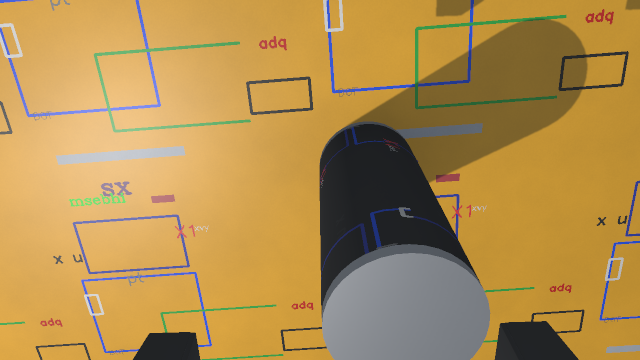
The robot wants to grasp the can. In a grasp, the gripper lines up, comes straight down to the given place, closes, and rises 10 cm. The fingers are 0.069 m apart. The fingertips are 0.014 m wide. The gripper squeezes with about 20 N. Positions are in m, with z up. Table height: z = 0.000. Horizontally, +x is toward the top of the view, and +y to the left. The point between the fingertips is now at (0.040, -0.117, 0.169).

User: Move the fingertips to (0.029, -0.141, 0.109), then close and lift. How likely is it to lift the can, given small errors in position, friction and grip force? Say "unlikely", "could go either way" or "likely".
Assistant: likely

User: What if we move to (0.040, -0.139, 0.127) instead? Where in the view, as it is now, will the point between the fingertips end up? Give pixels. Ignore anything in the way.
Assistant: (410, 253)

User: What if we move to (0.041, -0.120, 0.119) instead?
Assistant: (349, 238)
